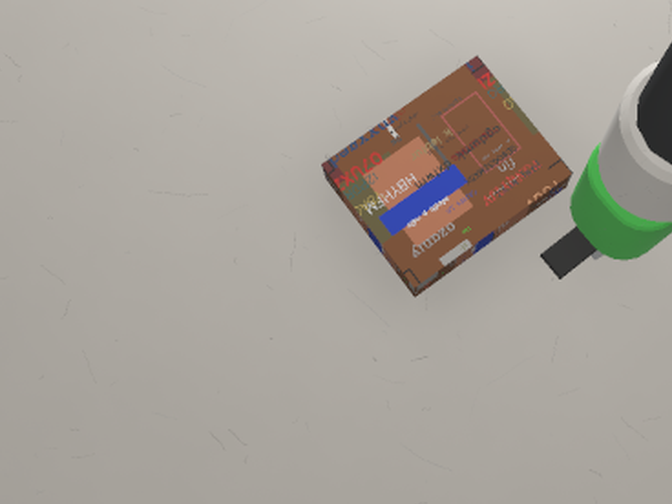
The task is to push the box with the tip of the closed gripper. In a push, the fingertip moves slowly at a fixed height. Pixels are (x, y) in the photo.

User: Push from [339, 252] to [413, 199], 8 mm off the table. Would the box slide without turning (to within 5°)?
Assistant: Yes
